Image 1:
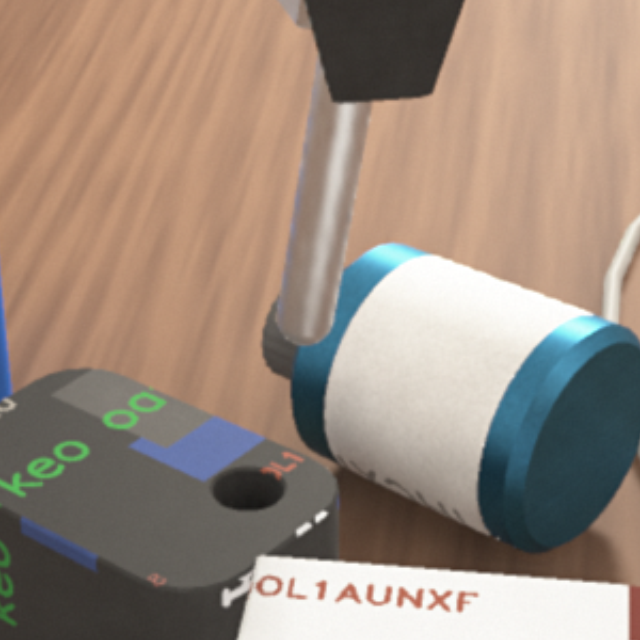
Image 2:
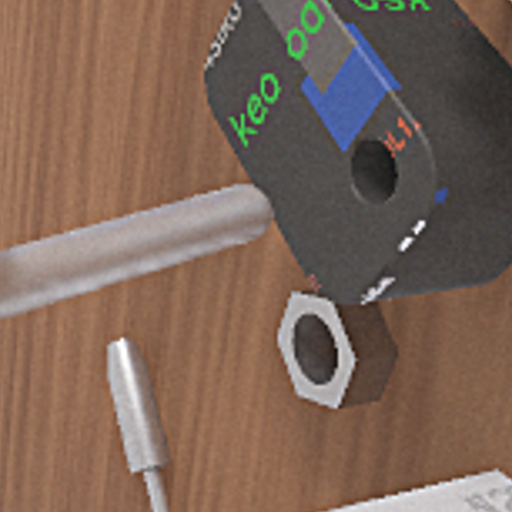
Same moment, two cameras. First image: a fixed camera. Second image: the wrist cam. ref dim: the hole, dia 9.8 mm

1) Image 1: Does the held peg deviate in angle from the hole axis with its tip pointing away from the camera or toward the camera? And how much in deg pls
7 degrees away
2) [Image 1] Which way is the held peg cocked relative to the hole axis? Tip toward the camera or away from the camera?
away
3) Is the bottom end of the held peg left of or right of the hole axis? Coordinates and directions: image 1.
right
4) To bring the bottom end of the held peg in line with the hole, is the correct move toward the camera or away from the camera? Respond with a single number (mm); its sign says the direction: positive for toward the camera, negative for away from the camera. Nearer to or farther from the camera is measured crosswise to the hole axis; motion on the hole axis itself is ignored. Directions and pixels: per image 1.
-2.0
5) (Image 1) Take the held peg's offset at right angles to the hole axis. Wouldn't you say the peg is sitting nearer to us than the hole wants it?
Yes
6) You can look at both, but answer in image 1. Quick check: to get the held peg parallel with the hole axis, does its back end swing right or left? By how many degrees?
8 degrees left
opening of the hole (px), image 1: (248, 488)
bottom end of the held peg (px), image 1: (301, 338)
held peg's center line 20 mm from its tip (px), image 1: (322, 210)
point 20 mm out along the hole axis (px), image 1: (244, 364)
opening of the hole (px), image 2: (371, 170)
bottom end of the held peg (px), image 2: (263, 206)
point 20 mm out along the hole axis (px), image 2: (260, 179)
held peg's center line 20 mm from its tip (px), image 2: (144, 242)
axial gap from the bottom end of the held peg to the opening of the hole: 24.9 mm
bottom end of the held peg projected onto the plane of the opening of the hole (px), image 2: (407, 194)
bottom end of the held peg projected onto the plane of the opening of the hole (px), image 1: (302, 496)
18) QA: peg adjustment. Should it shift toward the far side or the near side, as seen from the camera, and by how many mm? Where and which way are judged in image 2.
Far side, 6.6 mm
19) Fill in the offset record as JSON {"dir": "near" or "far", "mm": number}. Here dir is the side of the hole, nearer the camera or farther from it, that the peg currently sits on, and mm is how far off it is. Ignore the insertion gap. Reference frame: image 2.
{"dir": "near", "mm": 6.6}
